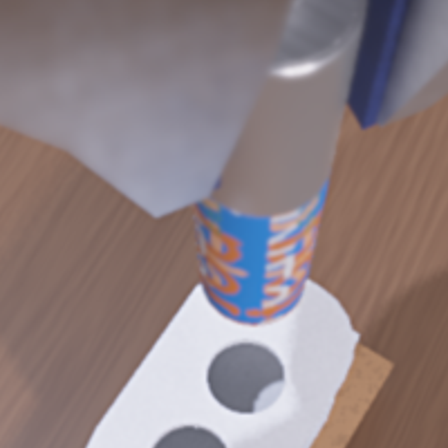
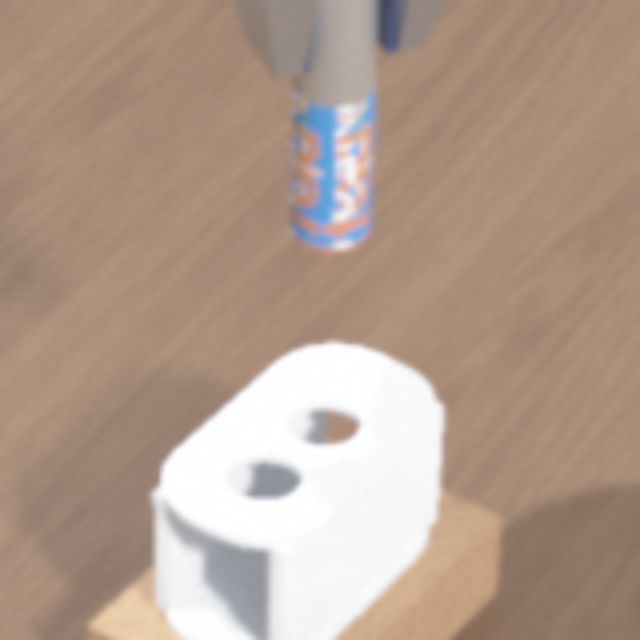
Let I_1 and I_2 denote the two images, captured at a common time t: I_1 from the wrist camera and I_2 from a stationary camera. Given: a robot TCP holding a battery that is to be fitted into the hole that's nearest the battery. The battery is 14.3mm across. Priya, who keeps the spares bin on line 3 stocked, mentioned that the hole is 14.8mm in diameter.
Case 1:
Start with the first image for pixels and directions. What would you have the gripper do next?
It's lined up and straight, so slide it straight in.
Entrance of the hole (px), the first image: [246, 376]
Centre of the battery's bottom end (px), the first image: [252, 278]
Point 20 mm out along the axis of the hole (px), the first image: [248, 337]
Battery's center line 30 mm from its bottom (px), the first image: [261, 147]
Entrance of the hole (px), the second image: [323, 423]
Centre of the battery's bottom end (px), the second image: [329, 229]
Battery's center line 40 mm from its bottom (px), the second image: [334, 25]
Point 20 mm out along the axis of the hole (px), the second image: [326, 333]
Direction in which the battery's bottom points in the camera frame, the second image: [-0.01, 0.64, 0.77]
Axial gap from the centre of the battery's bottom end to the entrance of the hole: 42.3 mm
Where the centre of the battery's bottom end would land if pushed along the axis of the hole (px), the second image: [324, 423]
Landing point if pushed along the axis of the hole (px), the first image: [246, 376]
